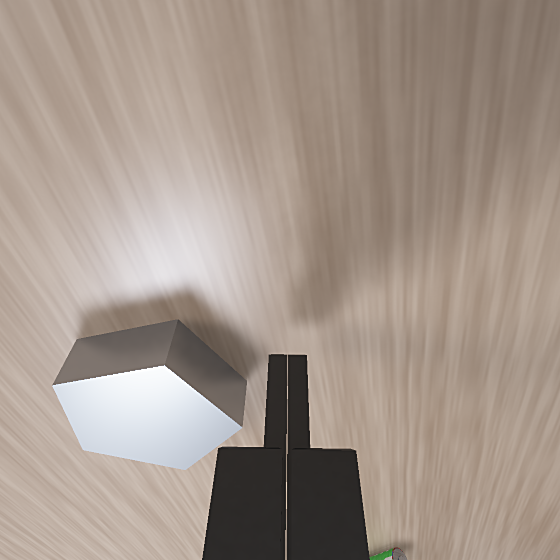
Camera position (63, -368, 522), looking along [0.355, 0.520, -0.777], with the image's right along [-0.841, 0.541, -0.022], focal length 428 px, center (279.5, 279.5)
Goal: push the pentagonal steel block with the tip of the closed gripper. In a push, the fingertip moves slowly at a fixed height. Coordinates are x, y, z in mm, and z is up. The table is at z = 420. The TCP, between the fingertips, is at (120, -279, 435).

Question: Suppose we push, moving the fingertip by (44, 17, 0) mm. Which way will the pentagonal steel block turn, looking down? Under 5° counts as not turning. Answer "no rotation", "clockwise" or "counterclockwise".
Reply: clockwise

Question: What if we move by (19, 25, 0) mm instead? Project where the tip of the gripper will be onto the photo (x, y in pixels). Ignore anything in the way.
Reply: (281, 424)

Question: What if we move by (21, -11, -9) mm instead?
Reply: (216, 348)

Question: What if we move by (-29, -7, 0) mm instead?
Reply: (362, 321)
